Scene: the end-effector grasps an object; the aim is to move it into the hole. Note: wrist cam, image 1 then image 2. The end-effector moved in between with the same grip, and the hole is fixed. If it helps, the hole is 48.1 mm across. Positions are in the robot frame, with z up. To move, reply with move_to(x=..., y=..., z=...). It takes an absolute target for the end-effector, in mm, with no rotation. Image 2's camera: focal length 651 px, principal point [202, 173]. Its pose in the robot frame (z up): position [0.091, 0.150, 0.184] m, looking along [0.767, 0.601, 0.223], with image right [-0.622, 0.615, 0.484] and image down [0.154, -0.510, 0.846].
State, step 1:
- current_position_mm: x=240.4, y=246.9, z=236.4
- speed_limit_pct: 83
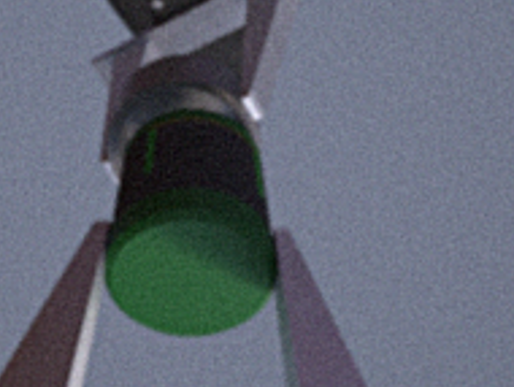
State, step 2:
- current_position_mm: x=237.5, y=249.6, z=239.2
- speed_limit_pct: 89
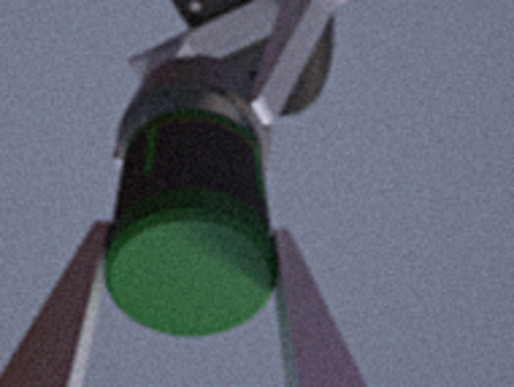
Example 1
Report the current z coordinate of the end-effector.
239.2 mm
